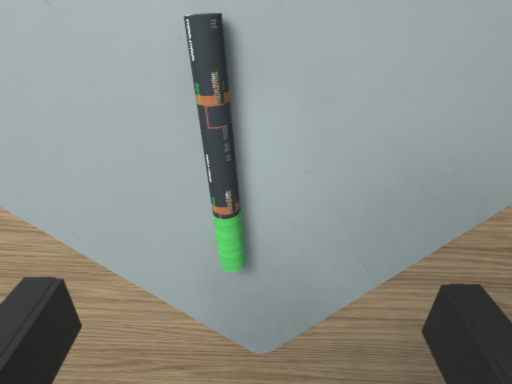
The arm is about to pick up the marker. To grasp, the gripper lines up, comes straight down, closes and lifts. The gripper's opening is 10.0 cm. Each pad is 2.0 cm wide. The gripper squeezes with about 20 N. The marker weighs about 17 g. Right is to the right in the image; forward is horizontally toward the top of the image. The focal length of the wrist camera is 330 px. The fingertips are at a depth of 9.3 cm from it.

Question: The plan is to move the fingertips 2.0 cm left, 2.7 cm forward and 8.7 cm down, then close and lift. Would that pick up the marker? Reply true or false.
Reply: false
